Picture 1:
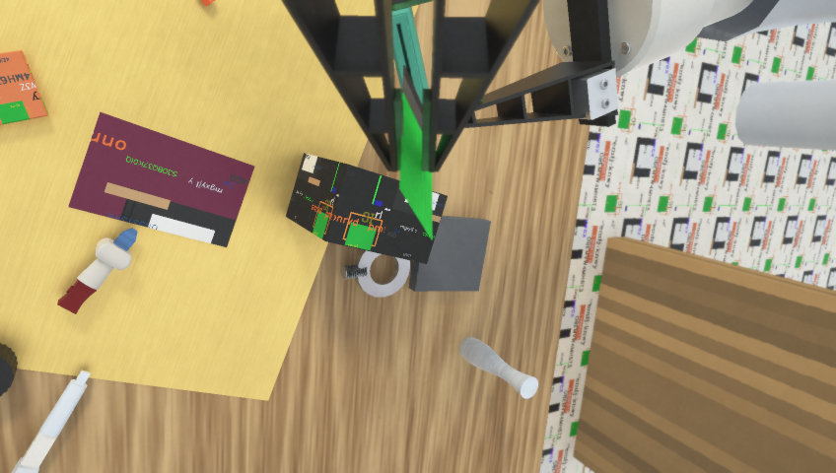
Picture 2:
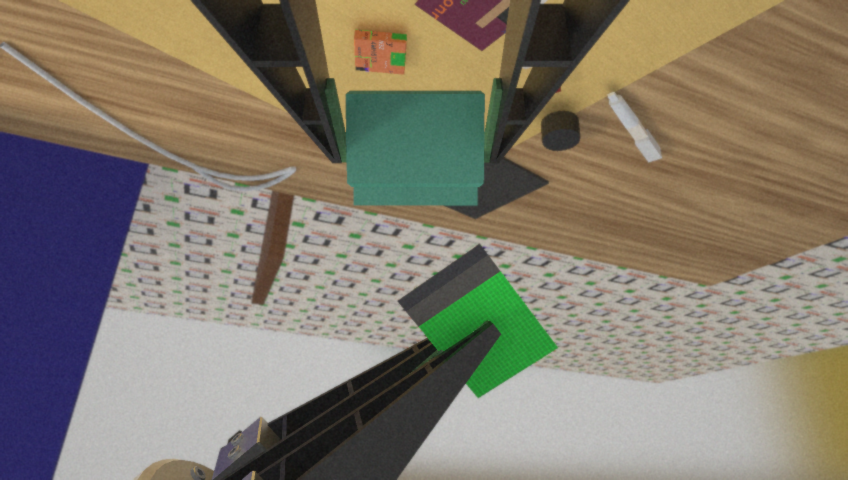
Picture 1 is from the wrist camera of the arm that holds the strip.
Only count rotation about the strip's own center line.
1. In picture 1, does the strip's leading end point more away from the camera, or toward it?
away
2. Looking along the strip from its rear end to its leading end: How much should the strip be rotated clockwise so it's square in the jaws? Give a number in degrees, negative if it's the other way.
17
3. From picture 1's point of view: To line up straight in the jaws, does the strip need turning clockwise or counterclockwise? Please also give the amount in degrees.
17 deg clockwise
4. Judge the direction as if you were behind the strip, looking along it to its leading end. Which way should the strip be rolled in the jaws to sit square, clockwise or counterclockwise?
clockwise
